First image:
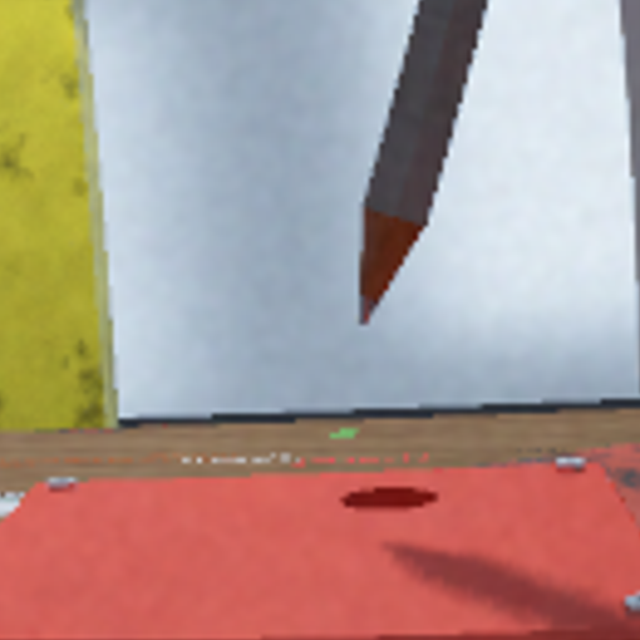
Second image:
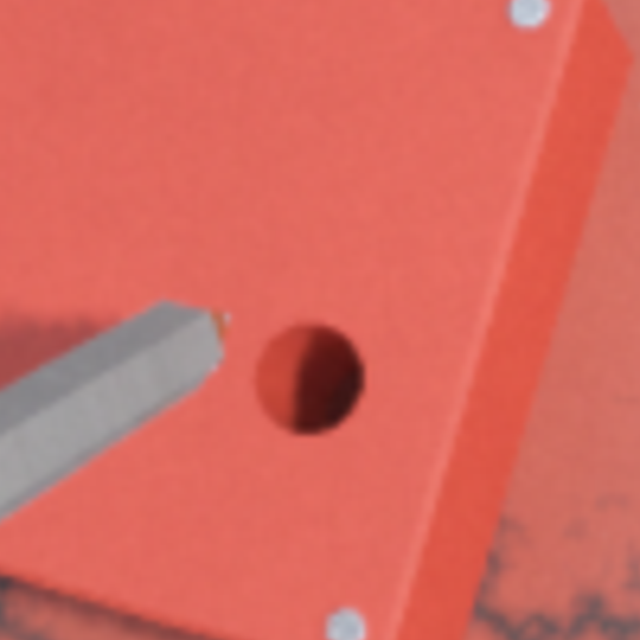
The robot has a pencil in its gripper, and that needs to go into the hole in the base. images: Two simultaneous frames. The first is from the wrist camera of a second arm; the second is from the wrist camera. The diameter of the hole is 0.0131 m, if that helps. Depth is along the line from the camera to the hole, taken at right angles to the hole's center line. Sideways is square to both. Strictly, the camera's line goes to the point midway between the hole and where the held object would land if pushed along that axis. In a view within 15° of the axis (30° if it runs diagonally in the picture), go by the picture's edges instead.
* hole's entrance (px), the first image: (388, 498)
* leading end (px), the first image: (361, 324)
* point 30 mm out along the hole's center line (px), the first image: (379, 271)
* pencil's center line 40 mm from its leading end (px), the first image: (447, 21)
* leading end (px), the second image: (225, 316)
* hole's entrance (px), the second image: (309, 379)
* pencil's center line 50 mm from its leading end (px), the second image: (42, 429)
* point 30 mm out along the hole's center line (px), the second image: (237, 342)
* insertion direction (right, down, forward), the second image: [0.20, 0.08, 0.98]
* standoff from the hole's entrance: 23.8 mm
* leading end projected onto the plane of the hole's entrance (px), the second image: (283, 347)
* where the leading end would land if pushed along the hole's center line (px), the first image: (368, 506)
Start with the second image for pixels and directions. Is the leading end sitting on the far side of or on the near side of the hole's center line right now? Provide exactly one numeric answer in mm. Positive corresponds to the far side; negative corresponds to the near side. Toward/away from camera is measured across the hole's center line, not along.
4.5
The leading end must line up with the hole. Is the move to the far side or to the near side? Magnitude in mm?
near side, 4.5 mm
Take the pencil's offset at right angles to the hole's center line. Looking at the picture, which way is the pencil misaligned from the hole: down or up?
Up
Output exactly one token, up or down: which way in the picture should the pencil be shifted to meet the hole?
down
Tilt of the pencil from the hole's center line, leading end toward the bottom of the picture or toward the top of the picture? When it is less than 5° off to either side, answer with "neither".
up
